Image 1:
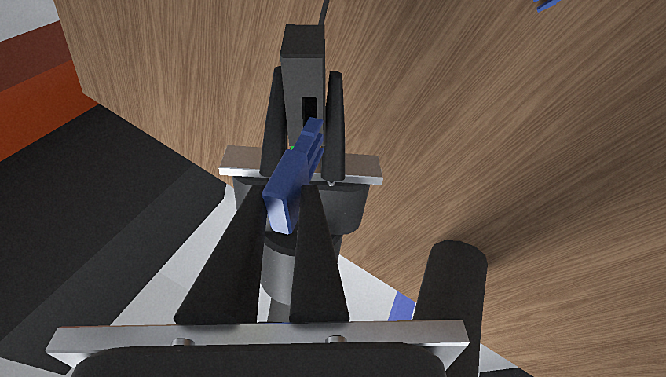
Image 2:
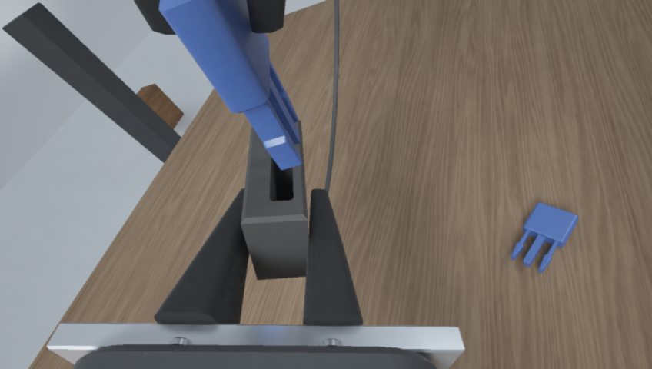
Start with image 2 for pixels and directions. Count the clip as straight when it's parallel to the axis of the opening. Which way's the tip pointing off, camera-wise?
Away from the camera.
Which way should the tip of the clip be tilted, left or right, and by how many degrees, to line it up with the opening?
Left, 19 degrees
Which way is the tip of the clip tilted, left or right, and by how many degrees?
Right, 19 degrees
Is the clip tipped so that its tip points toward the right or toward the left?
Its tip points toward the right.
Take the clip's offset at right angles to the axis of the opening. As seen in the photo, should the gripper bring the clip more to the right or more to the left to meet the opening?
It should bring it more to the left.
